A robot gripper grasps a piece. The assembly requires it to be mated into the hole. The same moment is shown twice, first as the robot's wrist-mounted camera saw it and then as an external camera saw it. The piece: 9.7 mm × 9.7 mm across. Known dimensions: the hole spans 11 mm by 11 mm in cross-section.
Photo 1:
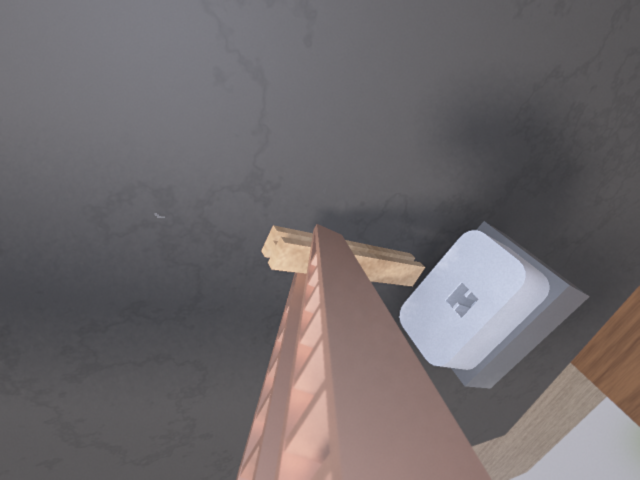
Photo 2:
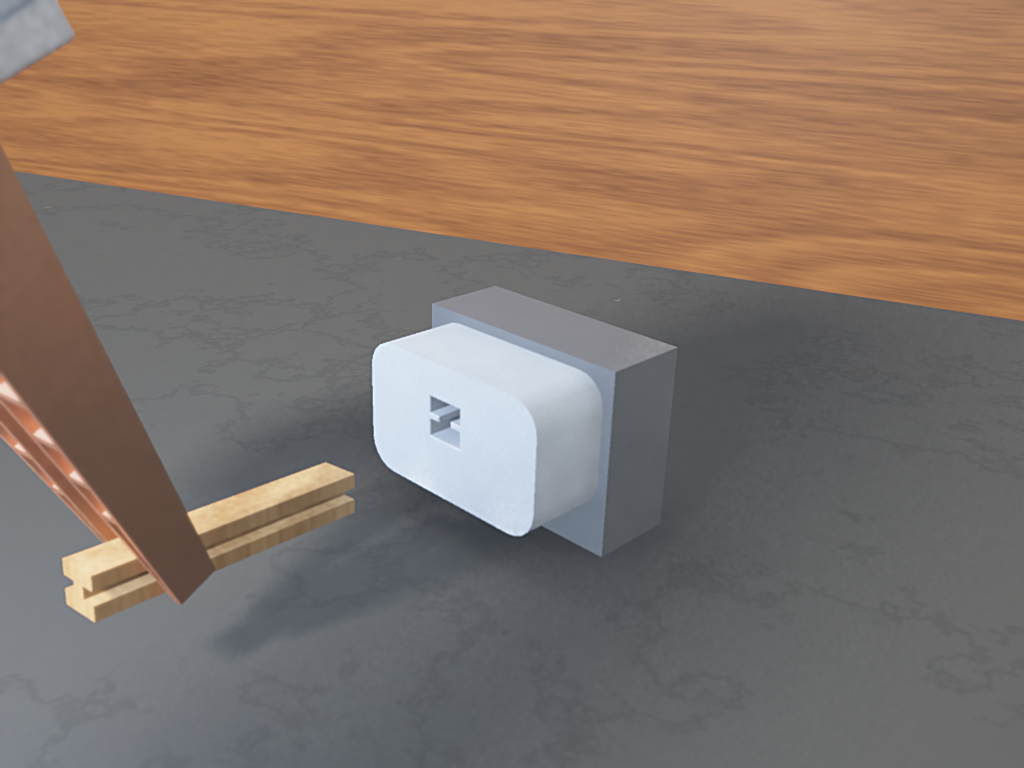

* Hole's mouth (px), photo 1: [461, 299]
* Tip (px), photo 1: [411, 269]
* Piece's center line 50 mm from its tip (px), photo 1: [313, 253]
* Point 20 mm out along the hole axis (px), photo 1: [434, 290]
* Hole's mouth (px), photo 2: [444, 422]
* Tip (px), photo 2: [339, 487]
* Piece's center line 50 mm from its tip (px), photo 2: [150, 561]
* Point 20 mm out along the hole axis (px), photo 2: [381, 446]
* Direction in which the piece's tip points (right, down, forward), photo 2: [0.62, -0.22, 0.75]
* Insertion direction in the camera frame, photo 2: [0.70, -0.26, 0.66]
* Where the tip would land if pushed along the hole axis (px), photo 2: [438, 447]
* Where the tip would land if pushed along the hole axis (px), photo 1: [453, 285]
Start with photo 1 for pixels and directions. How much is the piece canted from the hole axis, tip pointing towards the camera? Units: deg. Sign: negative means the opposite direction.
-2
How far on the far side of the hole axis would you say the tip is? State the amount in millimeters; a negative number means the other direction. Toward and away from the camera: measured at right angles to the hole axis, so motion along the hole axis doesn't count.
6
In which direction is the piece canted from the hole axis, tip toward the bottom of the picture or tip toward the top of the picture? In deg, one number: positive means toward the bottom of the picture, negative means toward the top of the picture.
-7
